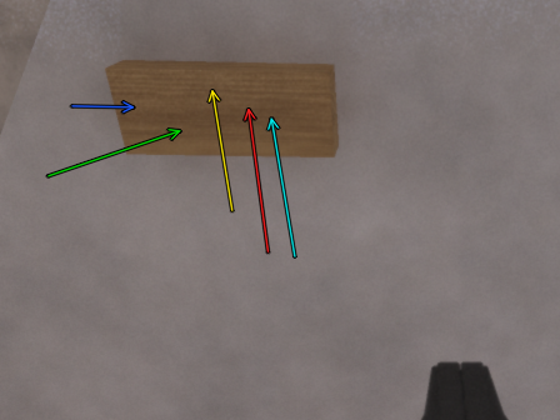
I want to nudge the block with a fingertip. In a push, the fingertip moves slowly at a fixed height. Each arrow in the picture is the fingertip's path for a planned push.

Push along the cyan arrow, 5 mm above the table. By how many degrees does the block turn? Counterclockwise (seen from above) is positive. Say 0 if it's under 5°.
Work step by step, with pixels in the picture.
The push goes from [294, 256] to [271, 118].
In the picture, it goes mostly up.
The center of mass is at [230, 109].
The push's line passes right of the center of mass.
Pushing up, right of the center of mass, turns it counterclockwise.
Answer: 26
